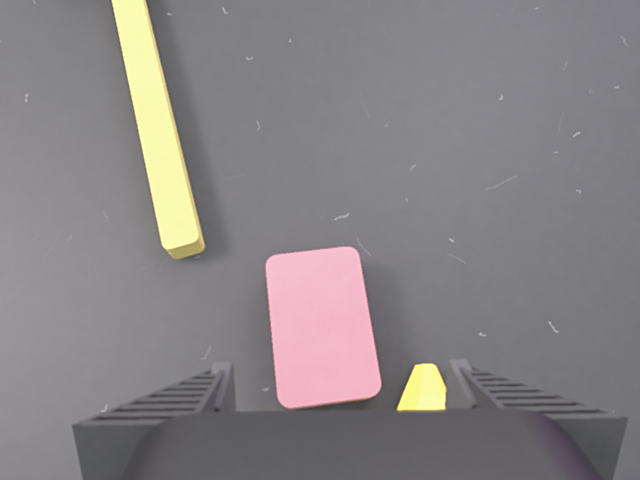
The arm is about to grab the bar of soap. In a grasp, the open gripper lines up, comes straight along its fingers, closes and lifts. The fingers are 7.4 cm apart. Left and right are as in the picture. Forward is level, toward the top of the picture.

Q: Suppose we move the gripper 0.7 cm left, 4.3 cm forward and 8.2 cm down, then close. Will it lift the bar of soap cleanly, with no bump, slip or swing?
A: Yes.

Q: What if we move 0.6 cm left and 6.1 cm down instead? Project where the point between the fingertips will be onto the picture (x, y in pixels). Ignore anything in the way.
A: [320, 395]

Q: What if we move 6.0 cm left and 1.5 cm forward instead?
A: [173, 341]

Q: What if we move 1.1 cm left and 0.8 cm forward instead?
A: [310, 360]

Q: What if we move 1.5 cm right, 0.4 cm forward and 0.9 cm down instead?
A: [380, 374]

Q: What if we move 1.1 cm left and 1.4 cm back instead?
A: [310, 426]

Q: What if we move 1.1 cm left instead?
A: [310, 384]

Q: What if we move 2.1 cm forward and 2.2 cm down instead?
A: [336, 336]

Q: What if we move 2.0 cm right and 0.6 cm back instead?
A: [399, 403]
